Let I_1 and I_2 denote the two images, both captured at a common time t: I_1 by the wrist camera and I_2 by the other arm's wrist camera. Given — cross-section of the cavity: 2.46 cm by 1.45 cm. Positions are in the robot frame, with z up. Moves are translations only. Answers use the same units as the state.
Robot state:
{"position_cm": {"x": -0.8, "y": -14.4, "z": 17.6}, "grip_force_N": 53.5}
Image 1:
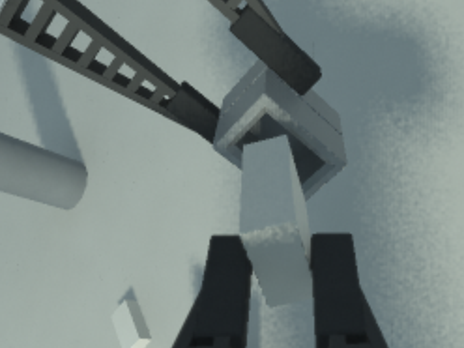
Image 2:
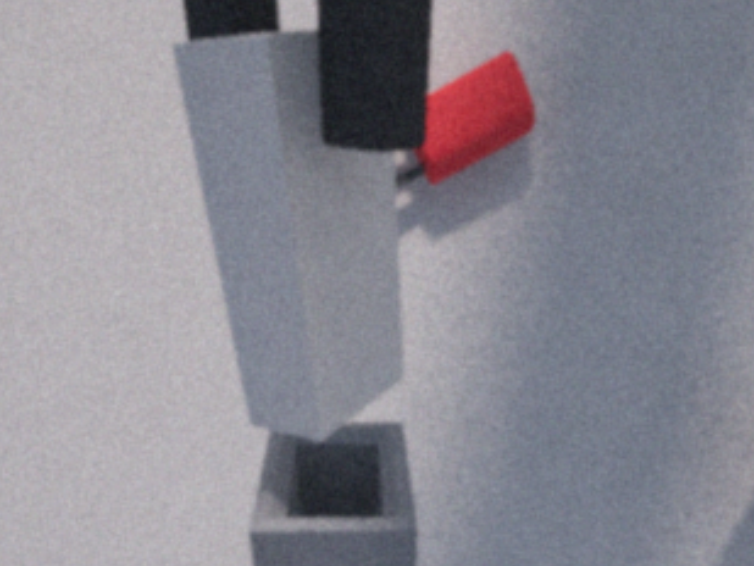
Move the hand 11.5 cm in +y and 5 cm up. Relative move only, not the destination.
{"x": 0.0, "y": 11.5, "z": 5.0}
